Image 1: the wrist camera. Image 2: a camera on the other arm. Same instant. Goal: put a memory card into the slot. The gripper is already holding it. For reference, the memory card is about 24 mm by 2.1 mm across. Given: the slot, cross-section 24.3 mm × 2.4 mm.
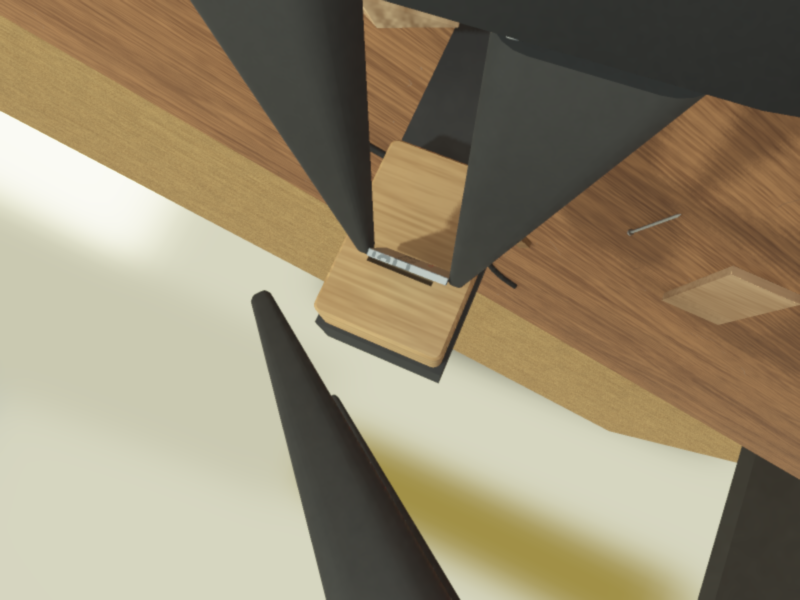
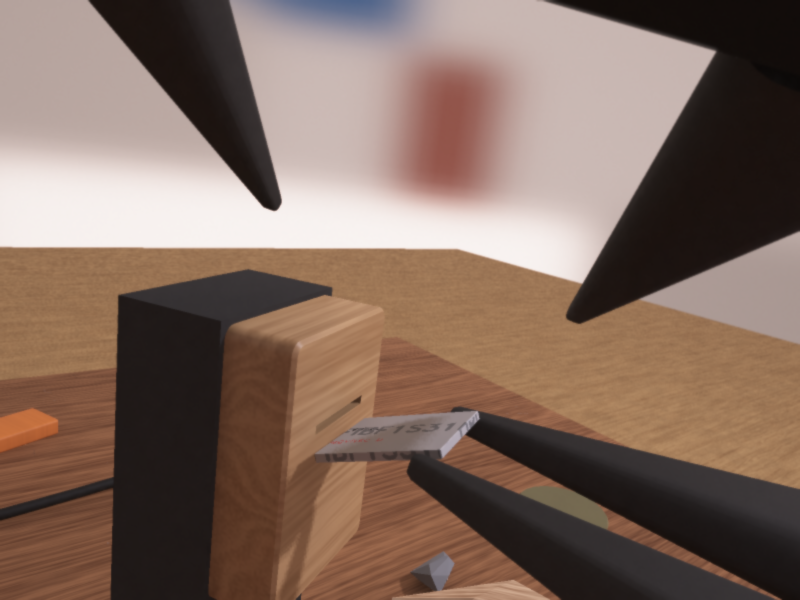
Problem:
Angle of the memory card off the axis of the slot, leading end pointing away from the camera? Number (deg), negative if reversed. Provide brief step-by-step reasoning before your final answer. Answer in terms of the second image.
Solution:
If it were straight, the memory card would be seen about 68° from end-on
It's seen about 56° from end-on
Its back end leans 68 - 56 = 12° closer to the camera, so its leading end points farther from the camera
Answer: 12

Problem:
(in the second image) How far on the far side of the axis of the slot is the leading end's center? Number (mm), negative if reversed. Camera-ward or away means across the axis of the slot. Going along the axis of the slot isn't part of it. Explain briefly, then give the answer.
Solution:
The second image: leading end at [341, 438], slot at [339, 413]
The first image: leading end at [418, 262], slot at [399, 270]
Let g be the gap along the axis, d the offset away from the second image's camera, and s the offset downward in the second image
s ≈ 5.8 mm
In the second image it looks 2.1 mm out along the axis: 0.92 g + 0.39 d - 0.01 s = 2.1
In the first image it looks 1.6 mm out along the axis: 0.3 g + 0.82 d + 0.5 s = 1.6
Solving: g = 3.6 mm, d = -2.9 mm
Answer: -2.9
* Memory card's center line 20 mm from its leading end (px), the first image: [411, 265]
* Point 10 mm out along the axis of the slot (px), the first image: [398, 261]
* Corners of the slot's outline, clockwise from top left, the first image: [369, 254], [434, 280], [431, 286], [366, 260]
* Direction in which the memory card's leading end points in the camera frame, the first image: [0.13, -0.10, 0.99]
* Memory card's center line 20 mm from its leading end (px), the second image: [413, 435]
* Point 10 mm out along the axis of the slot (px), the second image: [375, 424]
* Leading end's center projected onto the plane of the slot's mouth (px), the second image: [328, 434]
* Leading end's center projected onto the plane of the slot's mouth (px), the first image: [418, 266]
